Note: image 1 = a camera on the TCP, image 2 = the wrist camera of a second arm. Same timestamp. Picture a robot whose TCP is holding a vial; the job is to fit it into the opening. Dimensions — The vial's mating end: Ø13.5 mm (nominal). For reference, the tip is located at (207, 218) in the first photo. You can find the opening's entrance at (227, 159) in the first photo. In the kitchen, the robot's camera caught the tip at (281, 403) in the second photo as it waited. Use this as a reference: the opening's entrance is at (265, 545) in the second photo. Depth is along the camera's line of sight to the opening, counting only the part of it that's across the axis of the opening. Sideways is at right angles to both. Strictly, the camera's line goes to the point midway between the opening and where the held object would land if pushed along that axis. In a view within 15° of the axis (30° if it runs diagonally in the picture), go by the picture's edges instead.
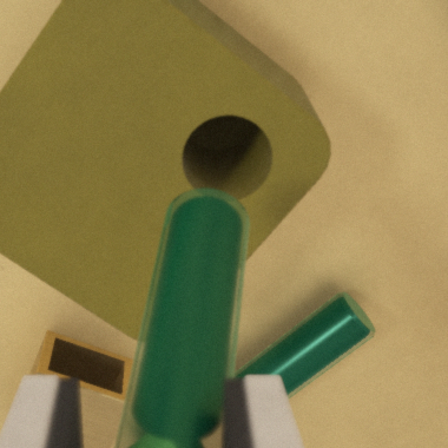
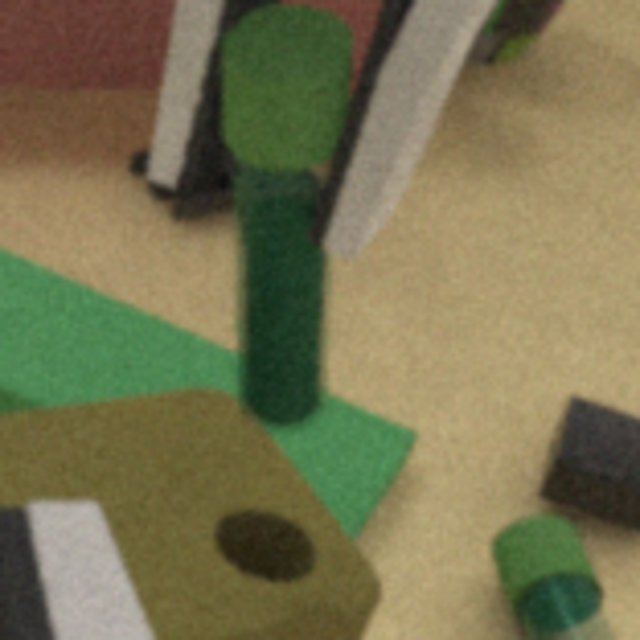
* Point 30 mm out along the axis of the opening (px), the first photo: (238, 221)
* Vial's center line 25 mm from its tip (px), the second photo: (283, 293)
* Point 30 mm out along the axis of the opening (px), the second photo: (313, 408)
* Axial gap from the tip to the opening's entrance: 28.3 mm
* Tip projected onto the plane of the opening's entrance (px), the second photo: (238, 532)
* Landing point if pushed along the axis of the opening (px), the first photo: (201, 160)
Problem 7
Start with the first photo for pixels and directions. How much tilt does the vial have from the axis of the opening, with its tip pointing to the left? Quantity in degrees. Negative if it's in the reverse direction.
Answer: -10
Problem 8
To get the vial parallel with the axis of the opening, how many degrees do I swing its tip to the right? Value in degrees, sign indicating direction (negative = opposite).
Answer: -10
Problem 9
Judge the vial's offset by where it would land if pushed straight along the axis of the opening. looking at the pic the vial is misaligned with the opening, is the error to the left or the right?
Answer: to the left
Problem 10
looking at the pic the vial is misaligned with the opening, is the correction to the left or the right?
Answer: to the right
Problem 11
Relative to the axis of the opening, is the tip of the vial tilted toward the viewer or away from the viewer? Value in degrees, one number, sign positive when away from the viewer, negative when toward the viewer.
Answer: -15
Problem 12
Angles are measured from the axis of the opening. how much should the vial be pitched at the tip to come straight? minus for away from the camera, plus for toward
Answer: -15°
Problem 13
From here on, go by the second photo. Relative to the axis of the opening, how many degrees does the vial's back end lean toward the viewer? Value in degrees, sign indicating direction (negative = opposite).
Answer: 15
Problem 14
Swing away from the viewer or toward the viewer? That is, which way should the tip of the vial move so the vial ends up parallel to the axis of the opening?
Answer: Toward
